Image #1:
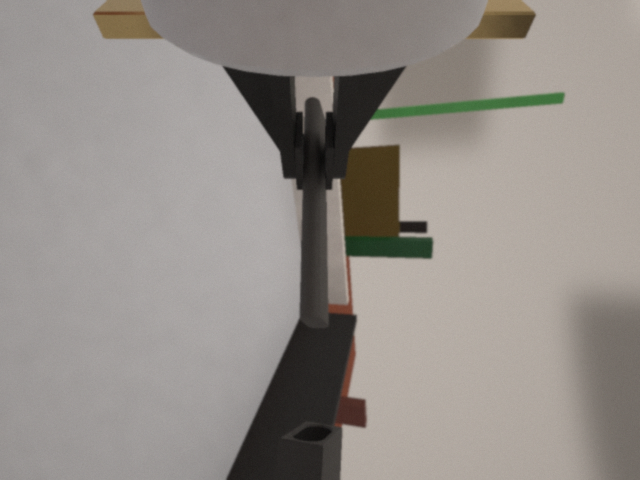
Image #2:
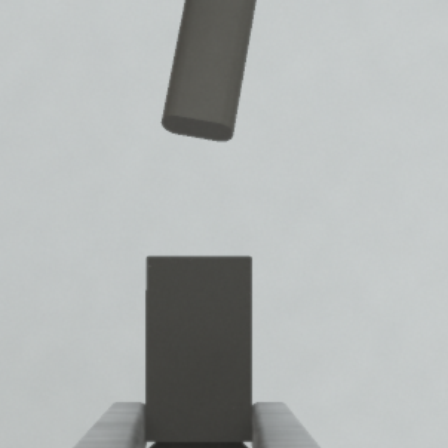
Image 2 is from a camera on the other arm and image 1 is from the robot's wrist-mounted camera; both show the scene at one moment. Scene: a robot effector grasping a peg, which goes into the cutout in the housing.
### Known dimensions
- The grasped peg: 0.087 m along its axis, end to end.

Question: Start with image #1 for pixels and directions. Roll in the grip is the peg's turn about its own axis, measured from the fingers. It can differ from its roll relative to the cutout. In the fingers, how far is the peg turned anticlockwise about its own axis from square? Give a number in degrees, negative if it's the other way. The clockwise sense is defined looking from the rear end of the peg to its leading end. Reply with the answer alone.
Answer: -15
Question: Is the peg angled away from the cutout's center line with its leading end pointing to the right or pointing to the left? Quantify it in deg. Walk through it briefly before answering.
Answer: Leading end at (314, 322)
50 mm back along its center line: (315, 185)
If it were straight, that would be at (325, 170)
The difference has a component of 10.0 px to the left
At about 2.86 px/mm, that's 10.0 / 2.86 = 3.5 mm
Its rear end leans asin(3.5 / 50) = 4° that way, so its leading end points to the right
Answer: right, 4 degrees
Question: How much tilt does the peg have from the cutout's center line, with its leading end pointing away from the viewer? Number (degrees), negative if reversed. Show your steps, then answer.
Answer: If it were straight, the peg would be seen about 92° from end-on
It's seen about 103° from end-on
Its rear end leans 103 - 92 = 11° away from the viewer, so its leading end points toward the viewer
Answer: -11
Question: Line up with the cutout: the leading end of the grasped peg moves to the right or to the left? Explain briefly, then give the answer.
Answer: Leading end at (314, 322), cutout at (313, 432)
Gap along the axis ≈ 28.9 mm
Pushed straight in, it lands at (306, 431)
Its miss has a component of 6.6 px to the left
Scale that way ≈ 3.68 px/mm
Offset = 6.6 / 3.68 = 1.8 mm
Answer: right
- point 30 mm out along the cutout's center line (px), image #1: (320, 319)
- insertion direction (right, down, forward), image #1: [-0.07, 0.96, -0.27]
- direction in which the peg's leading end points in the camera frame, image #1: [0.00, 0.90, -0.44]
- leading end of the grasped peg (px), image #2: (197, 128)
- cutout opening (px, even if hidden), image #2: (199, 263)
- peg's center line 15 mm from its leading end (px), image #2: (208, 65)
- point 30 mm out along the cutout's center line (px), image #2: (199, 119)
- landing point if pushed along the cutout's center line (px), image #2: (197, 266)
